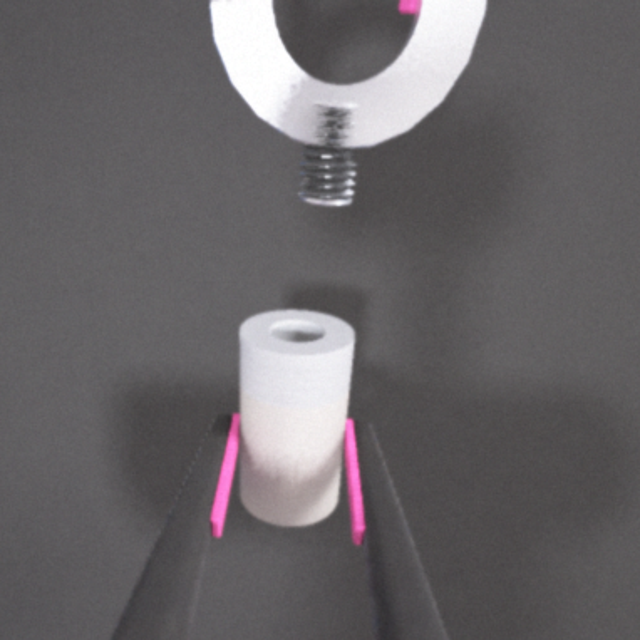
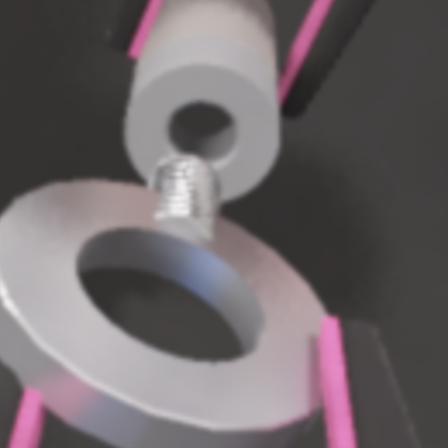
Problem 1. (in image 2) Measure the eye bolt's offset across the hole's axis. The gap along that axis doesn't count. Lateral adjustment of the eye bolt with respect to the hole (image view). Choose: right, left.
Right
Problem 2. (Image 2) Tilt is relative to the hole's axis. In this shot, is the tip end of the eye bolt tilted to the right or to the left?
It's tilted to the right.
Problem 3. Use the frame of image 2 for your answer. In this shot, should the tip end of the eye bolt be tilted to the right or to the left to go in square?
It should be tilted to the left.
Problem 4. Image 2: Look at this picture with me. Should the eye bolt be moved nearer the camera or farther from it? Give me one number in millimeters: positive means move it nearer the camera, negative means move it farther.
-6 mm
